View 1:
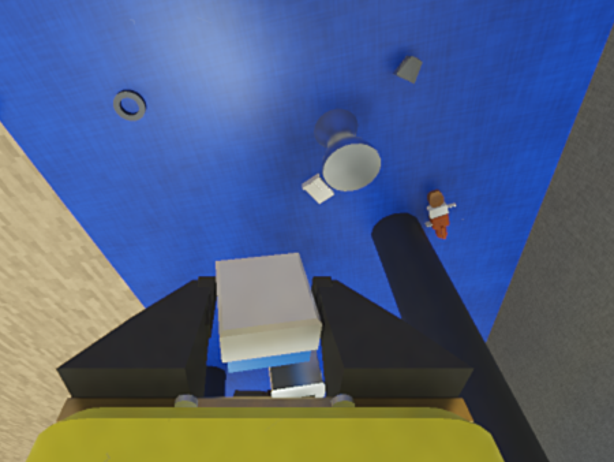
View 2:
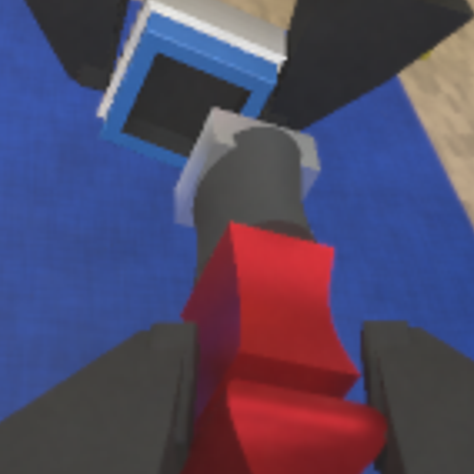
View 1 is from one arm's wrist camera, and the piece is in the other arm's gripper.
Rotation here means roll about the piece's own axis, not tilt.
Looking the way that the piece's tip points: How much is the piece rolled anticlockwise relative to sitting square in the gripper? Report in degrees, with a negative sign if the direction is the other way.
-24.2
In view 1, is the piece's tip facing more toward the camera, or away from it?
Toward
